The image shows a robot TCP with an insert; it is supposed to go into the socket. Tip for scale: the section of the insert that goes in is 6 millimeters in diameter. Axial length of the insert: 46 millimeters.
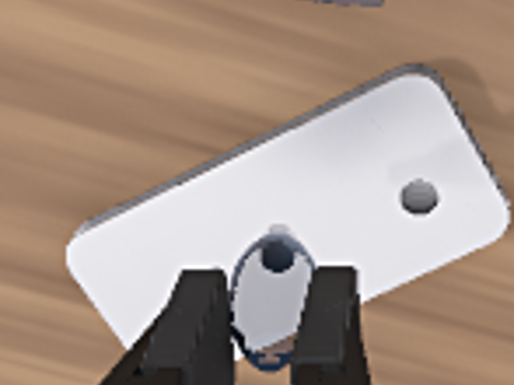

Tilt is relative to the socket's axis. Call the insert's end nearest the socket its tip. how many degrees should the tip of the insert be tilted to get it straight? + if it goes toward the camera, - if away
+9°

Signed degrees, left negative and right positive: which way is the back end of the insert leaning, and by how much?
+5°

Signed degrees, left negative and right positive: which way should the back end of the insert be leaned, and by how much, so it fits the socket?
-5°

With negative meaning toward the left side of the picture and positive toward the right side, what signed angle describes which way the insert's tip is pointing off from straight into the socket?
-5°

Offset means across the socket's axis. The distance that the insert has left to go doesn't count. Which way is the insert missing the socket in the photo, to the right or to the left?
It's missing it to the left.

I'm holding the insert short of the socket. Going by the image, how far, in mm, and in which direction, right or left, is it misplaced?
23.4 mm, left

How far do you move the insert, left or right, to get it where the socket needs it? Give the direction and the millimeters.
23.4 mm right
